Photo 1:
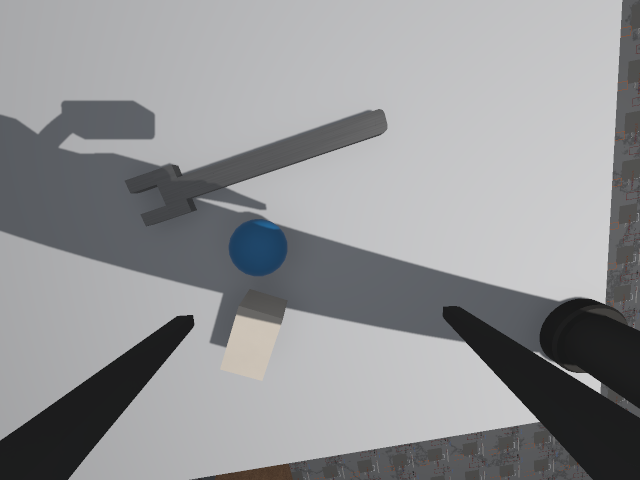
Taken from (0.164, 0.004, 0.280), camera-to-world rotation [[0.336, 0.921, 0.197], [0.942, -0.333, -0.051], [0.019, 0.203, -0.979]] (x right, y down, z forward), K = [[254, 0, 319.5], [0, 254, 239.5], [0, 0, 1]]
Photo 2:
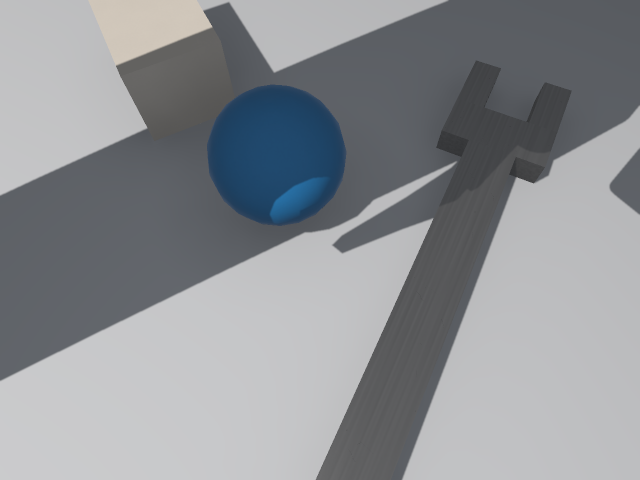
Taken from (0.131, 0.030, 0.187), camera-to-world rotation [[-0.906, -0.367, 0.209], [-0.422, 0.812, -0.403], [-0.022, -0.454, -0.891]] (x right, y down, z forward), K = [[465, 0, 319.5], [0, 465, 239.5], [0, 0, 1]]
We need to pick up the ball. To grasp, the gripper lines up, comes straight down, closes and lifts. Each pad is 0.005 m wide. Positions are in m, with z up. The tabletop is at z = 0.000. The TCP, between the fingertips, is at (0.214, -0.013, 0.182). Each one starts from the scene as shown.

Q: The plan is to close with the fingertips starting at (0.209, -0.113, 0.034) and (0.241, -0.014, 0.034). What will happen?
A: A finger catches its edge, and pushes it aside.

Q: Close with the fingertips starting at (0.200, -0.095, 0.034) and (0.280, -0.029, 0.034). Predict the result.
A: A finger hits the ball on the way in.

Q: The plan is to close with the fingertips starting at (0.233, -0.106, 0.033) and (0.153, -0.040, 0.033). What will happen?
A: It's held firmly, and lifts cleanly.

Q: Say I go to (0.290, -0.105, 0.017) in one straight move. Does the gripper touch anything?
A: No
